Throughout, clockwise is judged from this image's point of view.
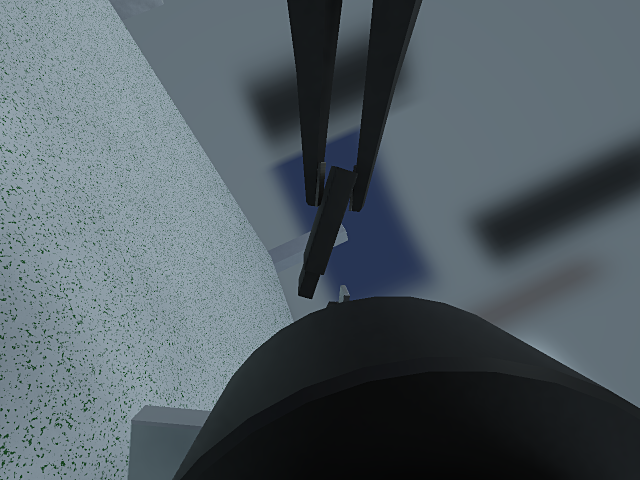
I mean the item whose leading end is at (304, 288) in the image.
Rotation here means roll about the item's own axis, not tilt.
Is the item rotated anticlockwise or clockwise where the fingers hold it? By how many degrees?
anticlockwise, 18°
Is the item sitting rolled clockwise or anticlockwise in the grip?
anticlockwise
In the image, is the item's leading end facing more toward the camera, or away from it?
away
